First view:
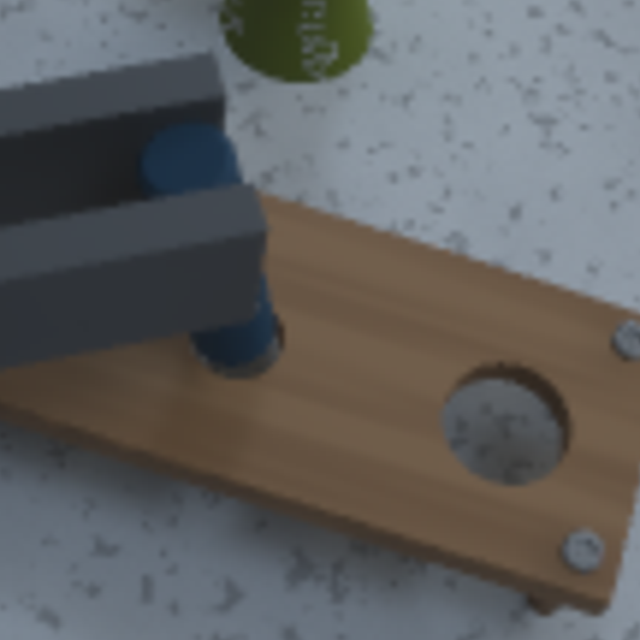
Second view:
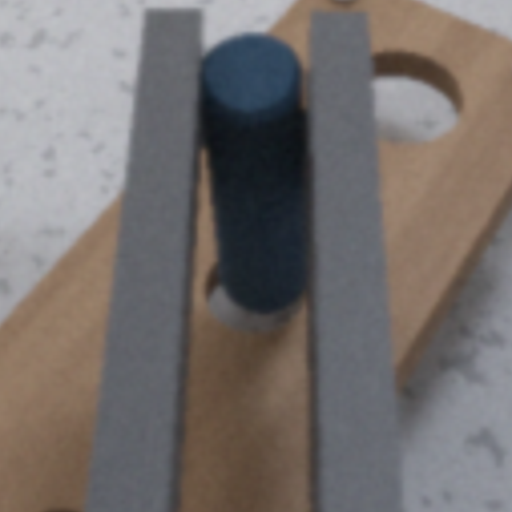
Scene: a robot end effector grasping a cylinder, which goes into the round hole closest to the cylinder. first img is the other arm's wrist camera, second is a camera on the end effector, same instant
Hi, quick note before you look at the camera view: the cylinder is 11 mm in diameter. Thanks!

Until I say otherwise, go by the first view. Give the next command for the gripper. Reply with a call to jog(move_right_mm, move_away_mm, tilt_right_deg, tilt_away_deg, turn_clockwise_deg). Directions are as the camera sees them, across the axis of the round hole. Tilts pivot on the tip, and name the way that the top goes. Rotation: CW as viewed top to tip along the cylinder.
jog(0.5, 1.4, 11, 1, 0)
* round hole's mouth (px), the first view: (237, 336)
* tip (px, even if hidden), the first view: (234, 331)
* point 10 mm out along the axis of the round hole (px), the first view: (242, 300)
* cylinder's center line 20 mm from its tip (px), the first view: (211, 253)
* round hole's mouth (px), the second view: (255, 287)
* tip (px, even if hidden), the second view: (265, 272)
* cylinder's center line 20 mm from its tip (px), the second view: (258, 180)
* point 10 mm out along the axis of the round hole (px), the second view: (257, 230)
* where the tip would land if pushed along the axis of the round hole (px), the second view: (264, 294)
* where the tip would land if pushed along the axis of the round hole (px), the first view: (232, 344)

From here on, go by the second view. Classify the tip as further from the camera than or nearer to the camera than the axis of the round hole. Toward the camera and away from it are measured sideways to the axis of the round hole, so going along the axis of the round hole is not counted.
nearer
